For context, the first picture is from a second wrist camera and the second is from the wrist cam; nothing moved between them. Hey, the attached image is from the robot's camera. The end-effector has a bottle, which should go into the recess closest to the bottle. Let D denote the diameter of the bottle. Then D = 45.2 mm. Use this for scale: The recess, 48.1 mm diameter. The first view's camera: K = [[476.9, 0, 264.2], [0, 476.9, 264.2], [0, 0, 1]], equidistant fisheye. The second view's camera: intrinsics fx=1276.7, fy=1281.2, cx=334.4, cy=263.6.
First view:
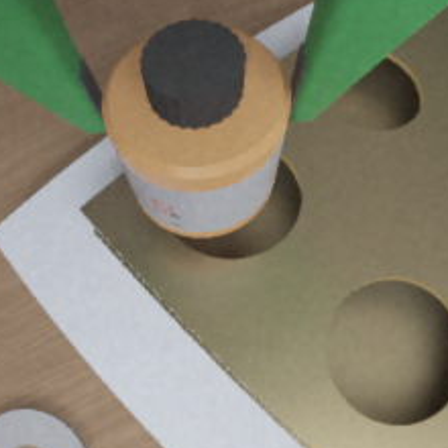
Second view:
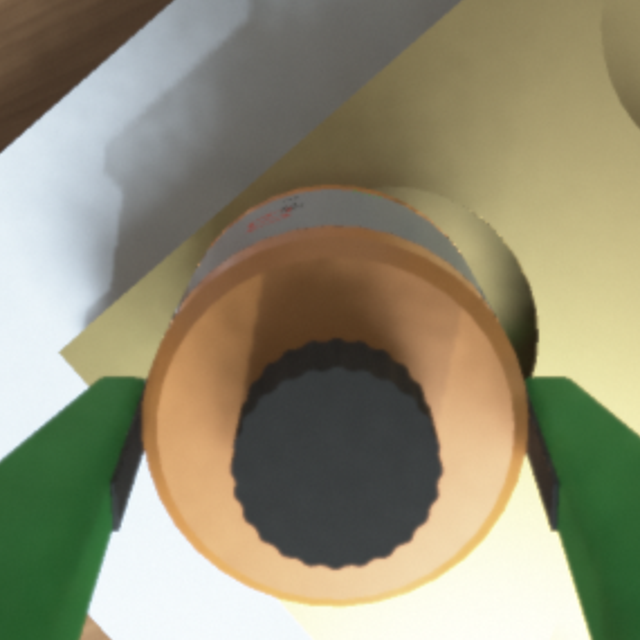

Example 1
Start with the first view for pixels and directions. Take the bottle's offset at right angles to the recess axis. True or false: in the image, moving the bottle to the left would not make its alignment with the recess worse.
False
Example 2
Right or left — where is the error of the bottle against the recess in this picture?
Left
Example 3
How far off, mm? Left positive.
9 mm
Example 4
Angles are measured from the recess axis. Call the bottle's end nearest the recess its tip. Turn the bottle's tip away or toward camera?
toward
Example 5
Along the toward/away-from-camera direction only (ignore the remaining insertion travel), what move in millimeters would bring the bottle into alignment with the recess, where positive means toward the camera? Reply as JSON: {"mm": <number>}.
{"mm": 2}
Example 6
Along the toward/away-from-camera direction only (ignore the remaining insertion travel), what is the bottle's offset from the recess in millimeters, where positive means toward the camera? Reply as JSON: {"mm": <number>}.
{"mm": -2}
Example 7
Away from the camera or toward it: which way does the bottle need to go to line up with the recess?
toward
